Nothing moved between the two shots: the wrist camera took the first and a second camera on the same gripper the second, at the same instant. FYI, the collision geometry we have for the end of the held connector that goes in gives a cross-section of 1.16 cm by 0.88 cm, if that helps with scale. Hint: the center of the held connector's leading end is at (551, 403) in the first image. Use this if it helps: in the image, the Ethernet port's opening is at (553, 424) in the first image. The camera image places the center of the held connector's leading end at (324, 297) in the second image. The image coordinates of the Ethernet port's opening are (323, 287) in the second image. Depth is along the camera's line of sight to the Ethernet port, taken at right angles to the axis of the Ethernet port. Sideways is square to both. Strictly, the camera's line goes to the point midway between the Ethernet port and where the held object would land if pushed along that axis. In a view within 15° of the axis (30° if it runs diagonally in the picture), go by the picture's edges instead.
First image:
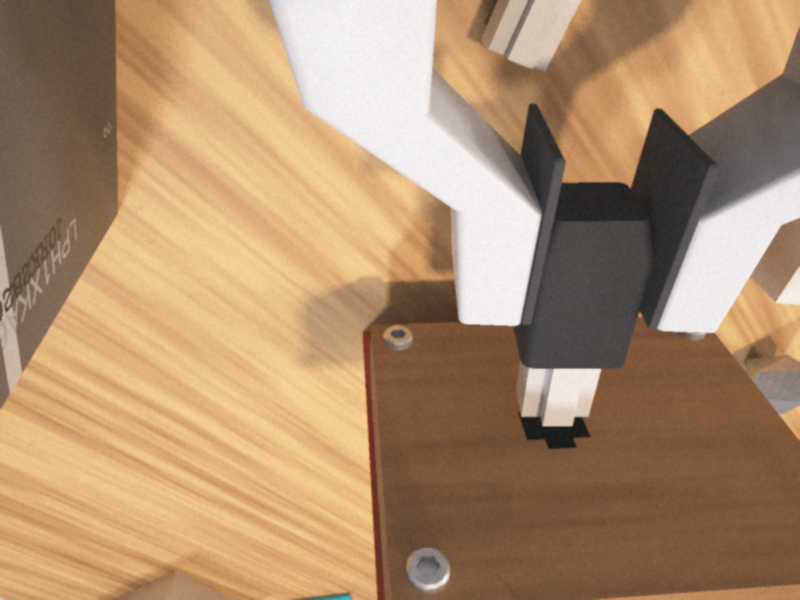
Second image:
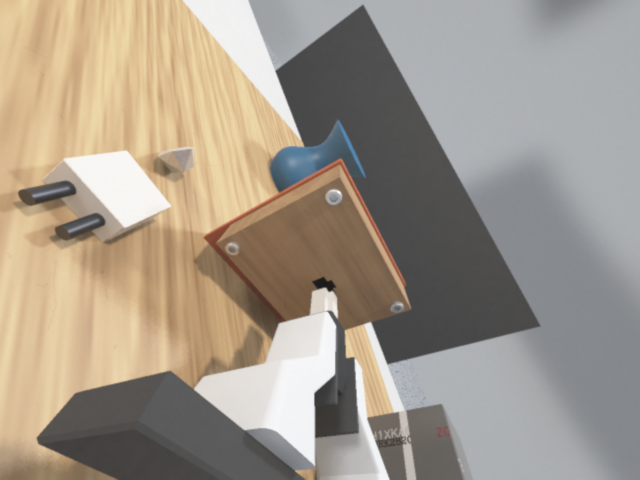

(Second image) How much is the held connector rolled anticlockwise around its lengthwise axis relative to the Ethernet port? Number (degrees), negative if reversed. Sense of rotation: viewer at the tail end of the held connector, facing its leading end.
-6

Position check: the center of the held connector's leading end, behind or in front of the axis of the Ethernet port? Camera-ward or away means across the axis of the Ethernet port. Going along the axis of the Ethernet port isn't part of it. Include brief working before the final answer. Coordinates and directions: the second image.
The second image: leading end at (324, 297), Ethernet port at (323, 287)
The first image: leading end at (551, 403), Ethernet port at (553, 424)
Let g be the gap along the axis, d the offset away from the second image's camera, and s the offset to the right in the second image
s ≈ 0.5 mm
In the second image it looks 4.6 mm out along the axis: 0.68 g + 0.74 d = 4.6
In the first image it looks -1.4 mm across the axis (right is positive): -1.0 d - 0.08 s = -1.4
Solving: g = 5.3 mm, d = 1.4 mm
Answer: Behind

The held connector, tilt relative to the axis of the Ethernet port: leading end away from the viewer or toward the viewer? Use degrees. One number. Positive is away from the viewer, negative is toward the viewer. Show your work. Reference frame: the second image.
Leading end at (324, 297)
10 mm back along its center line: (323, 314)
If it were straight, that would be at (322, 314)
The difference has a component of 0.7 px away from the viewer
At about 1.6 px/mm, that's 0.7 / 1.6 = 0.4 mm
Its tail end leans asin(0.4 / 10) = 2° that way, so its leading end points toward the viewer
Answer: -2

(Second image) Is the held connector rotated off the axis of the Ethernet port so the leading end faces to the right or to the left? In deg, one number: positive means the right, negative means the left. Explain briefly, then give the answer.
Leading end at (324, 297)
10 mm back along its center line: (323, 314)
If it were straight, that would be at (322, 314)
The difference has a component of 0.6 px to the right
At about 2.31 px/mm, that's 0.6 / 2.31 = 0.3 mm
Its tail end leans asin(0.3 / 10) = 2° that way, so its leading end points to the left
Answer: -2
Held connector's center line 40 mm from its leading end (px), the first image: (592, 202)
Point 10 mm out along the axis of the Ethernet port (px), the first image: (564, 385)
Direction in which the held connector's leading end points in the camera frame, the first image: [0.01, 0.80, 0.61]
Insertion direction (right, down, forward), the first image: [-0.03, 0.80, 0.60]
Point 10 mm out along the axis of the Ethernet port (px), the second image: (322, 302)
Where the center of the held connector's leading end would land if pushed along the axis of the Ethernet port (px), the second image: (324, 289)
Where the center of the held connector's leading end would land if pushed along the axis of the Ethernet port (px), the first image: (545, 422)
